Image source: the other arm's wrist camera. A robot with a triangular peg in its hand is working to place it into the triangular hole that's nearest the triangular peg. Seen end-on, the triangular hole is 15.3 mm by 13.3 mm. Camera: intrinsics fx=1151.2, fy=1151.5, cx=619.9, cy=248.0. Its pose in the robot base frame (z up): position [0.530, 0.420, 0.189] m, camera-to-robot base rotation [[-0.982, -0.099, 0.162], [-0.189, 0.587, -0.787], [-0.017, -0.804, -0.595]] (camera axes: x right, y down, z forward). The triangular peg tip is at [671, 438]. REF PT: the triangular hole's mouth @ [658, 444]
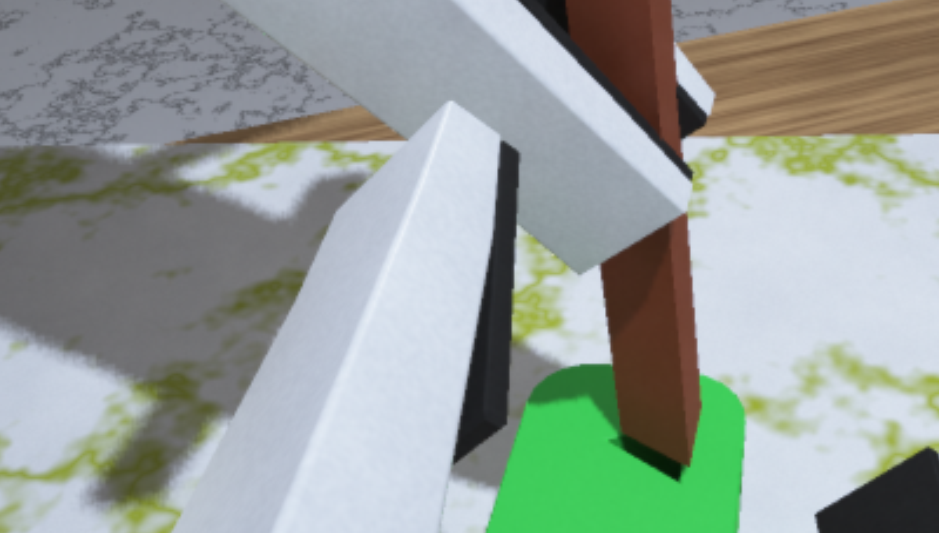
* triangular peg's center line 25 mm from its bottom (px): [659, 318]
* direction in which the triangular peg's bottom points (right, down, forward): [0.10, 0.83, 0.55]
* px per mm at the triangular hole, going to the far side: 4.3
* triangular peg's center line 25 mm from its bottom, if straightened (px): [672, 324]
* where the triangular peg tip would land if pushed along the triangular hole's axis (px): [671, 445]

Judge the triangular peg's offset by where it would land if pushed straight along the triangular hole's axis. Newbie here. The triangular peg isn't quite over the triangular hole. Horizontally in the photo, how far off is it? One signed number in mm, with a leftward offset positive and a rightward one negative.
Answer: -2.1 mm

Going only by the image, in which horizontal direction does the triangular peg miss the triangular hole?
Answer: Rightward

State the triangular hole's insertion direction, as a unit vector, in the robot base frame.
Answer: [0.00, 0.00, -1.00]

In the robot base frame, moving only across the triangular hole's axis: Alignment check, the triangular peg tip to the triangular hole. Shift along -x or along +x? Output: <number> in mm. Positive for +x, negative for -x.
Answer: 2.1

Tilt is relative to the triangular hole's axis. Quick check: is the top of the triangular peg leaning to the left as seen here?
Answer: Yes.

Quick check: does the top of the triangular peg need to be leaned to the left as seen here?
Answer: No.

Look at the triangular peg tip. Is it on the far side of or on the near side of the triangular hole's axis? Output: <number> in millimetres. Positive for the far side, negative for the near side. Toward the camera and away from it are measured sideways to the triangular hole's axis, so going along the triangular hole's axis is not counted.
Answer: -0.3

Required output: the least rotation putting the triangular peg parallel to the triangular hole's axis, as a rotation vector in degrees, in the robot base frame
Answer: [-2, -5, 0]

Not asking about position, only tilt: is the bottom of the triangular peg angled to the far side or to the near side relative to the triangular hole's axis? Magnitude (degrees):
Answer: near side, 3 deg
